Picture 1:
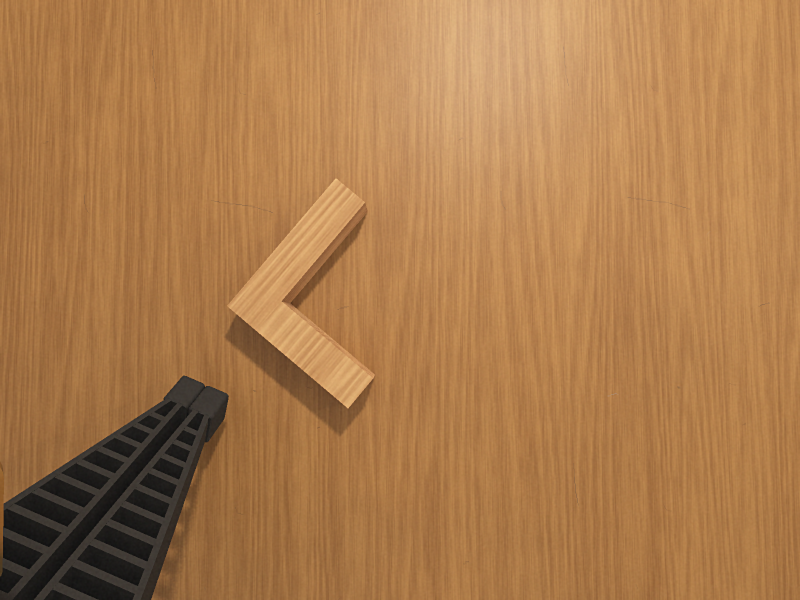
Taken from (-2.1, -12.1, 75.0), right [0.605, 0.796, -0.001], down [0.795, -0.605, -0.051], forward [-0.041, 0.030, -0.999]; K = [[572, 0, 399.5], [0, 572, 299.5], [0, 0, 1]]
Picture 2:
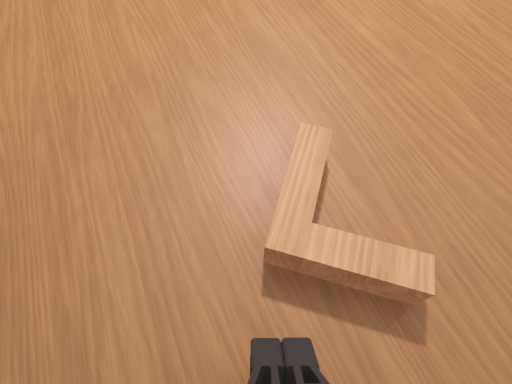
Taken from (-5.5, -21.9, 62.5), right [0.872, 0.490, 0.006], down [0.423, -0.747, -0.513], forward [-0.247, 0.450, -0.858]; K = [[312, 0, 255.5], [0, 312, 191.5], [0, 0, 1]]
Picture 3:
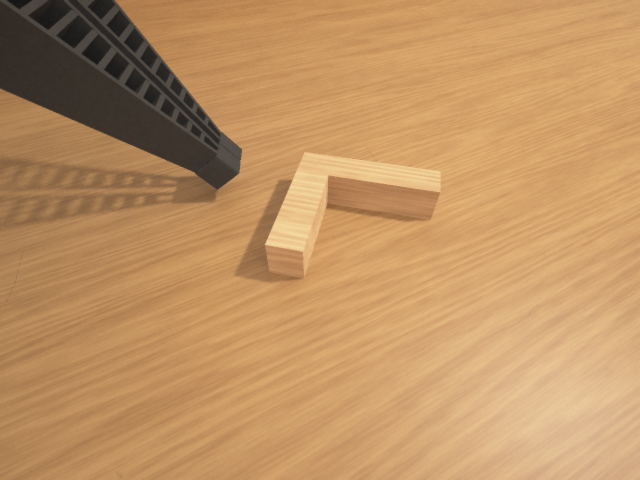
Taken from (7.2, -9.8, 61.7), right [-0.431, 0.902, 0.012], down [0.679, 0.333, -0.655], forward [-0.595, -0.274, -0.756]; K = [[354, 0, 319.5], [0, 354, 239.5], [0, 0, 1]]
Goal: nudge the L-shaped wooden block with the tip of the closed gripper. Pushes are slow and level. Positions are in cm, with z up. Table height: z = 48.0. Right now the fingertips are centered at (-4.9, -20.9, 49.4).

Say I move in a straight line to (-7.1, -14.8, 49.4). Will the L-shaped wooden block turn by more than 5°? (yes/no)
yes
